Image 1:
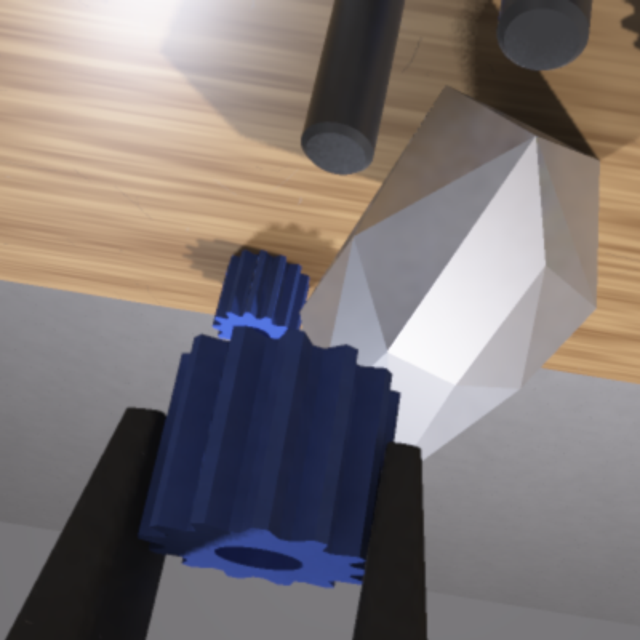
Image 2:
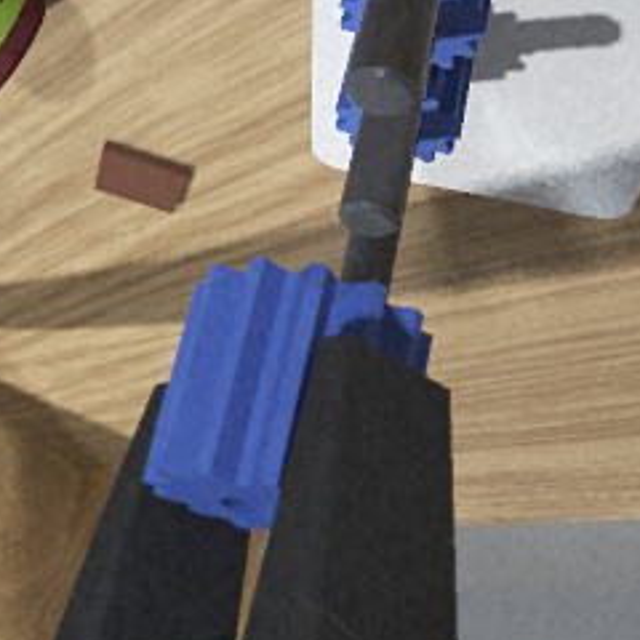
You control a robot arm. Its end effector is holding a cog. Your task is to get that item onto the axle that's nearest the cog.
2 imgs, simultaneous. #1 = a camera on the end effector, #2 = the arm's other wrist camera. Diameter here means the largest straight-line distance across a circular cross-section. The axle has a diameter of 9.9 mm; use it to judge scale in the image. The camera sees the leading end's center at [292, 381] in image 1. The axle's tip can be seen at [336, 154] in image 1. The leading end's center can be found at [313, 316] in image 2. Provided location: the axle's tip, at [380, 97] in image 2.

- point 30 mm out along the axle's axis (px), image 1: [291, 353]
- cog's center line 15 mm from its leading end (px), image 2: [283, 444]
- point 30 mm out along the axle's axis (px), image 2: [334, 304]
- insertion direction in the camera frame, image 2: [0.15, -0.93, 0.35]
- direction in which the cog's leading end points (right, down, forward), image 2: [0.17, -0.93, 0.33]
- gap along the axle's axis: 32.5 mm
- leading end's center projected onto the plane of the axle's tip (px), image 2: [366, 87]
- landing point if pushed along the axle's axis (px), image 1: [339, 166]
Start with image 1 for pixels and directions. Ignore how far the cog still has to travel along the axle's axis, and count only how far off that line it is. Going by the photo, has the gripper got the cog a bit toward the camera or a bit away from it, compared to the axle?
A bit away from the camera, 2.3 mm.
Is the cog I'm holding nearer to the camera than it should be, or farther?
It's farther than it should be.
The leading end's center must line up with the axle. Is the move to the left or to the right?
left
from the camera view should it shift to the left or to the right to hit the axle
to the left
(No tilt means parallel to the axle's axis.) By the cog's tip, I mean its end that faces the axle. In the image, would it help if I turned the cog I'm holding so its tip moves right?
Yes
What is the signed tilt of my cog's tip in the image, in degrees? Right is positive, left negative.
-2°
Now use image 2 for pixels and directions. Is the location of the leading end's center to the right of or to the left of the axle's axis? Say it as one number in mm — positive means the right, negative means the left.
-2.0
